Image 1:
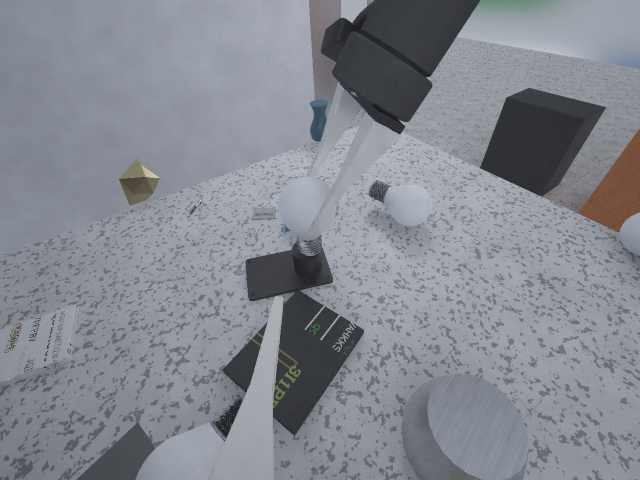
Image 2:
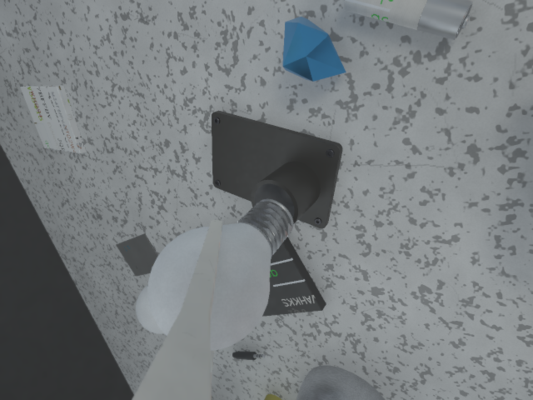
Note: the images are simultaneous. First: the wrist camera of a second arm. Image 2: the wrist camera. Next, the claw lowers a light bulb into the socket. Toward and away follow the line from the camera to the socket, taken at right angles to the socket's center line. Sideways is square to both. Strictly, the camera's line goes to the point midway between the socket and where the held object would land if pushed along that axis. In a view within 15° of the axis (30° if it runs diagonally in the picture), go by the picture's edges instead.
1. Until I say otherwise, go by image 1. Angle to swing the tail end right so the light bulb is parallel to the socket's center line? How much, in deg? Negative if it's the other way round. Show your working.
Leading end at (310, 247)
50 mm back along its center line: (307, 212)
If it were straight, that would be at (306, 210)
The difference has a component of 1.4 px right
At about 1.07 px/mm, that's 1.4 / 1.07 = 1.3 mm
Its tail end leans asin(1.3 / 50) = 1° that way, so its leading end points left
Answer: -1
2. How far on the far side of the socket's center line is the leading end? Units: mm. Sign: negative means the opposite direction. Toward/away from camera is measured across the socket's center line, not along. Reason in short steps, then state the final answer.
Image 1: leading end at (310, 247), socket at (306, 248)
Image 2: leading end at (274, 217), socket at (273, 205)
Let g be the gap along the axis, d the offset away from image 1's camera, and s the offset to the right in image 1
s ≈ 4.4 mm
In image 1 it looks 1.2 mm out along the axis: 0.7 g + 0.72 d - 0.01 s = 1.2
In image 2 it looks 4.2 mm out along the axis: 0.67 g - 0.66 d - 0.36 s = 4.2
Solving: g = 5.3 mm, d = -3.4 mm
Answer: -3.4
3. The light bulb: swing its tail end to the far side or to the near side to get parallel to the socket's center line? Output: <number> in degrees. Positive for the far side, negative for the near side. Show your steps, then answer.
Leading end at (310, 247)
50 mm back along its center line: (307, 212)
If it were straight, that would be at (306, 210)
The difference has a component of 2.7 px to the near side
At about 0.67 px/mm, that's 2.7 / 0.67 = 4.0 mm
Its tail end leans asin(4.0 / 50) = 5° that way, so its leading end points to the far side
Answer: 5
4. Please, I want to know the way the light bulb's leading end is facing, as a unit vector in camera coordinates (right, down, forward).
[0.01, 0.66, 0.76]
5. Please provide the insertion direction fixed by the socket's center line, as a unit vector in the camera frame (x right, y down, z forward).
[0.04, 0.71, 0.70]
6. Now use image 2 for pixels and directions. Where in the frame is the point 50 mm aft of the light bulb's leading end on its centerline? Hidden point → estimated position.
(220, 274)
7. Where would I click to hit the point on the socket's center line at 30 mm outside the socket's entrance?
(244, 230)
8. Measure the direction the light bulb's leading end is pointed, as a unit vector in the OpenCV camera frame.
[0.51, -0.49, 0.70]
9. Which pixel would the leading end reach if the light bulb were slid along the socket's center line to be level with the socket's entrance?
(279, 213)
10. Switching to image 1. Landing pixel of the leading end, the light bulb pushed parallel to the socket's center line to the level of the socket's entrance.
(310, 250)
